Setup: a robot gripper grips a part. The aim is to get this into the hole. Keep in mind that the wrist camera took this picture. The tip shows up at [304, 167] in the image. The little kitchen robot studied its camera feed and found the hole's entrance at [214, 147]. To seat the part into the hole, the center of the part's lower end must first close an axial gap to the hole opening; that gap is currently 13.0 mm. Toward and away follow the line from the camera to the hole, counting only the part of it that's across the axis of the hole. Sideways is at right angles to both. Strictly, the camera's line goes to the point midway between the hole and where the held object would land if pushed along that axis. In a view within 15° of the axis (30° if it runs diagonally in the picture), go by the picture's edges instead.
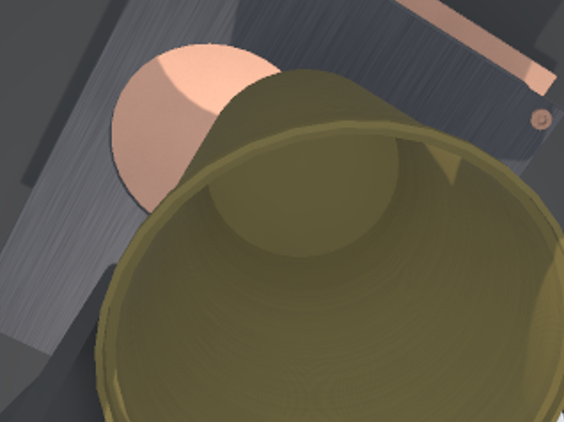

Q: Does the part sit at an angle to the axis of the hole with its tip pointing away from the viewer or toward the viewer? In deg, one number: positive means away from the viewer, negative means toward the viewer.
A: 5
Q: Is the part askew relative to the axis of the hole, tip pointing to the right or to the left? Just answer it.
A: left
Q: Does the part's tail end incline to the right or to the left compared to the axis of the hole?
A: right
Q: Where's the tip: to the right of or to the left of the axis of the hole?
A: right
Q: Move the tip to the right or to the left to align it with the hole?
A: left
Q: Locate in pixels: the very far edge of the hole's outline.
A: [184, 235]
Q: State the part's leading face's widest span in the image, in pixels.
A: 199
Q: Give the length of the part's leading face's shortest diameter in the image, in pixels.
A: 187
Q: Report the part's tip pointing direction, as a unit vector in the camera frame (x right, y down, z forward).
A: [-0.16, -0.29, 0.94]
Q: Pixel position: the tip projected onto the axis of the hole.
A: [205, 162]
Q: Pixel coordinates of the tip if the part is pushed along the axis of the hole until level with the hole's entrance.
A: [307, 152]
